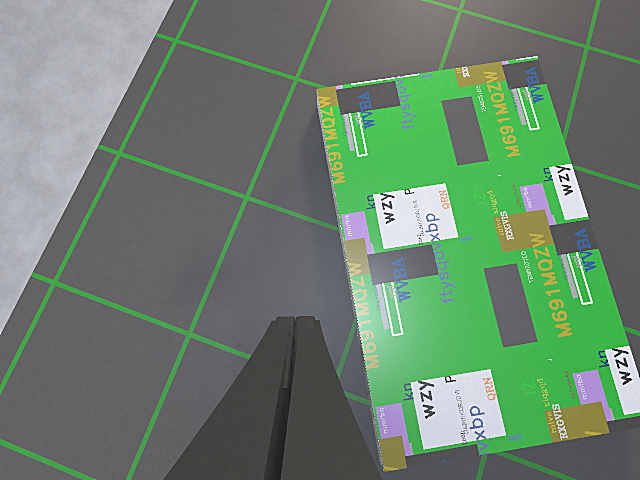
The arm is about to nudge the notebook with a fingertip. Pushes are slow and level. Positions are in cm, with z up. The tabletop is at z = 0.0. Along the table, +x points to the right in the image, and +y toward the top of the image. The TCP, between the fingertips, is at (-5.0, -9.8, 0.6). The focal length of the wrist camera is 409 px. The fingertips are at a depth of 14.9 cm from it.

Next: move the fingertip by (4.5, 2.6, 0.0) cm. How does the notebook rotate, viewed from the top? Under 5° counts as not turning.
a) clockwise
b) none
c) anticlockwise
b
